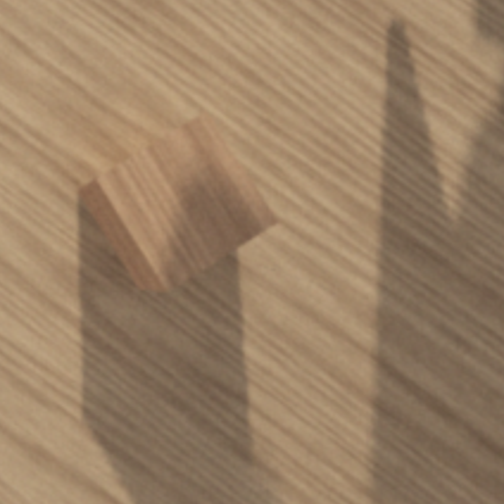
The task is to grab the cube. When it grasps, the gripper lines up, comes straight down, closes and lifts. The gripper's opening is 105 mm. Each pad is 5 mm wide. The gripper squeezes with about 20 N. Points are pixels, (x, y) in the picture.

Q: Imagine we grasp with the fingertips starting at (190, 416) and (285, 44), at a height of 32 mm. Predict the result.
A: It slips out as the fingers close.
